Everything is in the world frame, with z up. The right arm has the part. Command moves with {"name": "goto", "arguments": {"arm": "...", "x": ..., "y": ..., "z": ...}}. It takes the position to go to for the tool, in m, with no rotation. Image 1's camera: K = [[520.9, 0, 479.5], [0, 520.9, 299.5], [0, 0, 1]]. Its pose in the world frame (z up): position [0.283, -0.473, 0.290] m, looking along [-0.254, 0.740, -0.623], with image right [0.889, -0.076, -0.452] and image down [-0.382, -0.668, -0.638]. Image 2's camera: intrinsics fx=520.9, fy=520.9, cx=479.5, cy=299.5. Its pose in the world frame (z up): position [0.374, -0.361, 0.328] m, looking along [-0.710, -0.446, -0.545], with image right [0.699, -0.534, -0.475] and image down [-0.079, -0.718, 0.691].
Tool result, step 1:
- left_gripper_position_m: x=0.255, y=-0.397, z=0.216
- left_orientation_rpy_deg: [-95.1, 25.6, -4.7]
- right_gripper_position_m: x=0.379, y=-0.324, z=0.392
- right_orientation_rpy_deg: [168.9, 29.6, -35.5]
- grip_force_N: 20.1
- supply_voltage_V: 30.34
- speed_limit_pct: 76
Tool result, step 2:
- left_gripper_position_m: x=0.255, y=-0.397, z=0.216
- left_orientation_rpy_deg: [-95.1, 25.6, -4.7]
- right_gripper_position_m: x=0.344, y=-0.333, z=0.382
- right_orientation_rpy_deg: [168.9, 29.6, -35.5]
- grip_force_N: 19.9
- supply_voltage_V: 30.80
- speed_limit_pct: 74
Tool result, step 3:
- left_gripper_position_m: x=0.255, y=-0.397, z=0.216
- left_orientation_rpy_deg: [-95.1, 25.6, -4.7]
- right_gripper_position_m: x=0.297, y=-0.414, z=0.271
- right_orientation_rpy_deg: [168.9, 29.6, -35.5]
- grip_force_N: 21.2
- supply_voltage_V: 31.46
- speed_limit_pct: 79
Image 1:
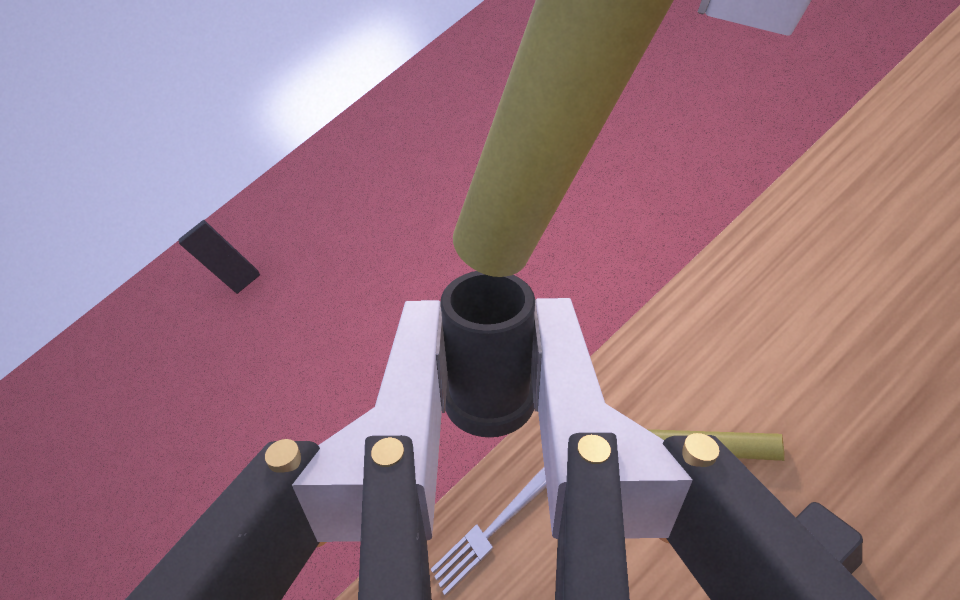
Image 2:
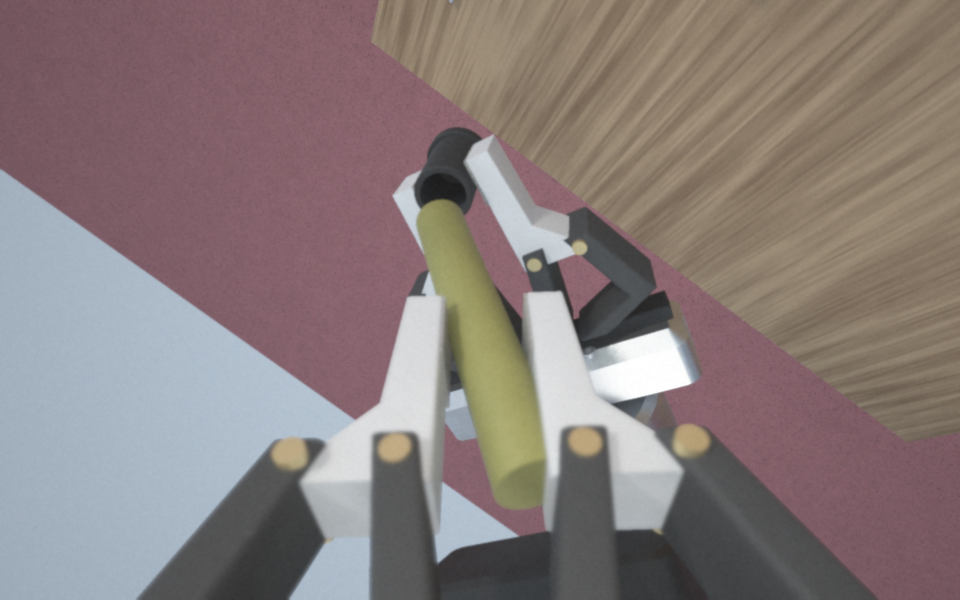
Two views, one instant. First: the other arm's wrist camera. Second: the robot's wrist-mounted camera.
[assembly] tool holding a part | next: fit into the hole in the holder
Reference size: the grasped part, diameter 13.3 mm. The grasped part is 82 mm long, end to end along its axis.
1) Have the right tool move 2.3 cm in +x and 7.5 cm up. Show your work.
Now at x=0.297, y=-0.414, z=0.271
Move by x=0.023, y=0.000, z=0.075
x: 0.297 + 0.023 = 0.320
y: -0.414 + 0.000 = -0.414
z: 0.271 + 0.075 = 0.346
Final answer: {"name": "goto", "arguments": {"arm": "right", "x": 0.320, "y": -0.414, "z": 0.346}}

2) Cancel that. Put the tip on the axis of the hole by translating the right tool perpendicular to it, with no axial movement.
{"name": "goto", "arguments": {"arm": "right", "x": 0.296, "y": -0.412, "z": 0.271}}

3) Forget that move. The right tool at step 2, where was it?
x=0.344, y=-0.333, z=0.382
